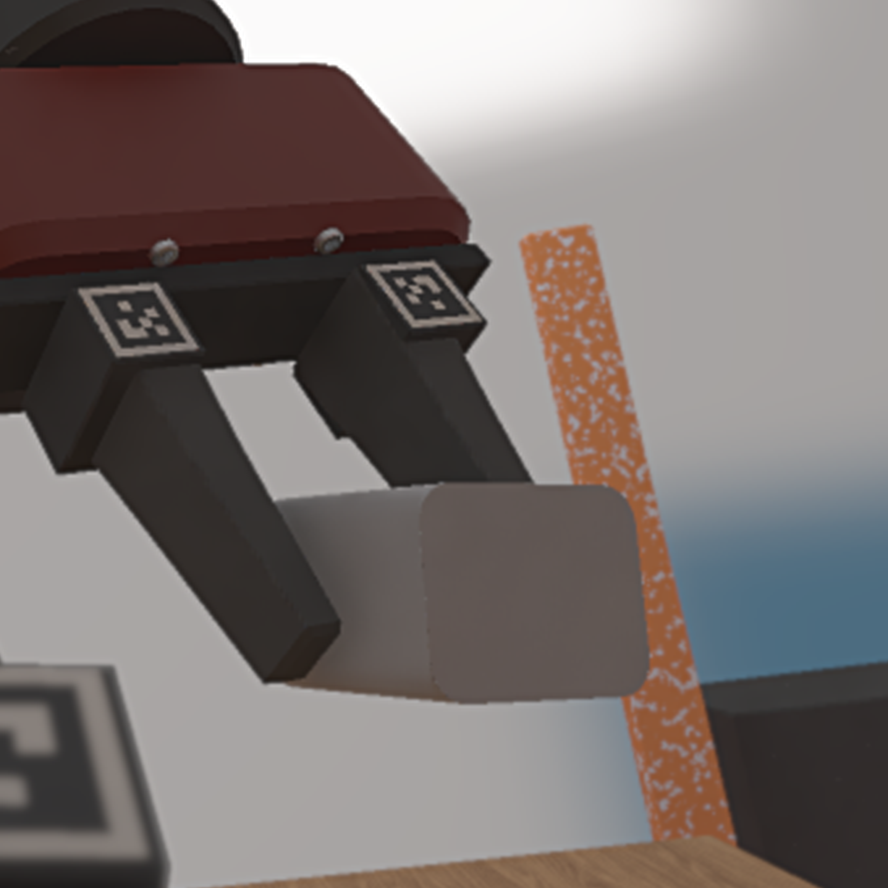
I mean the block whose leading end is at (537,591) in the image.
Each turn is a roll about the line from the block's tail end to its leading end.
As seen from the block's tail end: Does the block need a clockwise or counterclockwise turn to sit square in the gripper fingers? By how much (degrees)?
clockwise, 7 deg
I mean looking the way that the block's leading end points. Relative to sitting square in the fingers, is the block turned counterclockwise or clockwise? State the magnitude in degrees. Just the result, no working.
counterclockwise, 7 deg
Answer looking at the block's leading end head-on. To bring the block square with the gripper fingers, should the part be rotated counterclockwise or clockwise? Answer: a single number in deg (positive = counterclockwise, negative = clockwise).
7
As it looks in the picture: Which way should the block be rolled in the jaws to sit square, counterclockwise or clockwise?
counterclockwise
